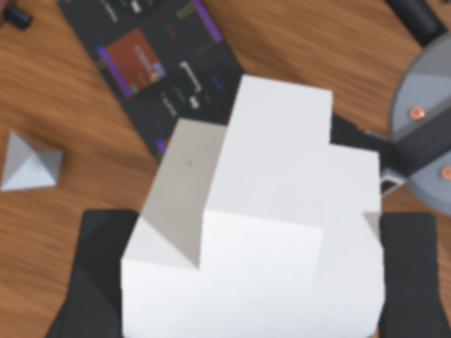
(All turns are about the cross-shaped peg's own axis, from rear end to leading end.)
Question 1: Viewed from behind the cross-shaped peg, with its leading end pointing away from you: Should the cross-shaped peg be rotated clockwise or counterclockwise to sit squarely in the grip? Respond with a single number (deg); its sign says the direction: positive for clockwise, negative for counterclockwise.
-11

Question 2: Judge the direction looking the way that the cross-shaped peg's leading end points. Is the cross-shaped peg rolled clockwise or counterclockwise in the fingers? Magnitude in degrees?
Clockwise, 11 degrees

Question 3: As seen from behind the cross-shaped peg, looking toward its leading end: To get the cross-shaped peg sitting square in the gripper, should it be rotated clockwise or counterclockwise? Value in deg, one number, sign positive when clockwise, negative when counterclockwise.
-11
